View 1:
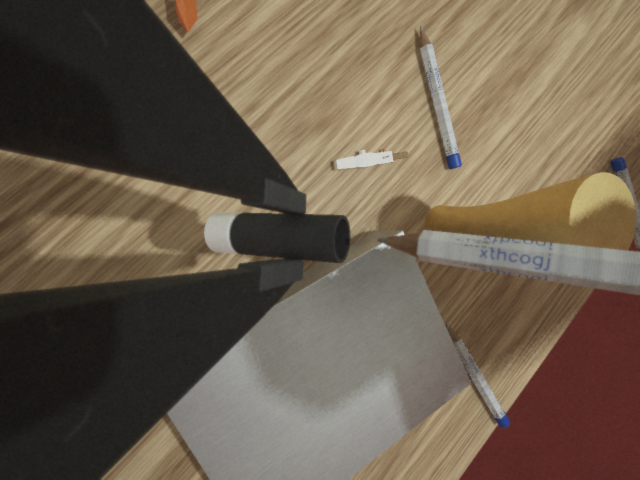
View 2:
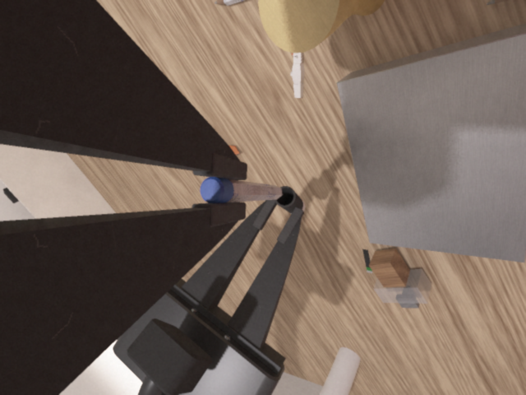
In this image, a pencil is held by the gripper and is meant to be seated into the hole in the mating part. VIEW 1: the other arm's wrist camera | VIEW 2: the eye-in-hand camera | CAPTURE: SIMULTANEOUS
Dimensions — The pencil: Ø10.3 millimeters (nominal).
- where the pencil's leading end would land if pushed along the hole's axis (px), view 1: [343, 237]
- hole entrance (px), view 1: [342, 239]
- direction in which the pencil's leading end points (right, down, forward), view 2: [0.30, -0.01, 0.95]
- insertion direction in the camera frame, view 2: [0.28, 0.18, 0.94]
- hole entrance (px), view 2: [284, 196]
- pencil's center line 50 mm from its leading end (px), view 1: [547, 261]
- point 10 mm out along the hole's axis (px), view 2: [282, 194]
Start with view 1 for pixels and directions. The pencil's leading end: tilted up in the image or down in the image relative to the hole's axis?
up
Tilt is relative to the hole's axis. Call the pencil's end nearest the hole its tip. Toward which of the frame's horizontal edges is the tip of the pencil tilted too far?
Toward the top edge
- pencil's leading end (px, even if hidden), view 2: [281, 192]
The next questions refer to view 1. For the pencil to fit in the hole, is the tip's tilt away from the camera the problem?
Yes
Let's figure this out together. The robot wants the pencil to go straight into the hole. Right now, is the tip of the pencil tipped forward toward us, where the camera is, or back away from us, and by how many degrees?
Back away from us, 10.1 degrees.
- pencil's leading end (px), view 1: [377, 239]
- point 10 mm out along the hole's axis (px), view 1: [368, 240]
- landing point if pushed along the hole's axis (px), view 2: [284, 195]
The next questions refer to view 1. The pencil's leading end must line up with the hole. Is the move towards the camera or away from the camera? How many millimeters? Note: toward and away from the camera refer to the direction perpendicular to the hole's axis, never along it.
towards, 0.6 mm
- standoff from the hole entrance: 13.2 mm
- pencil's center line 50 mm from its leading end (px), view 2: [261, 191]
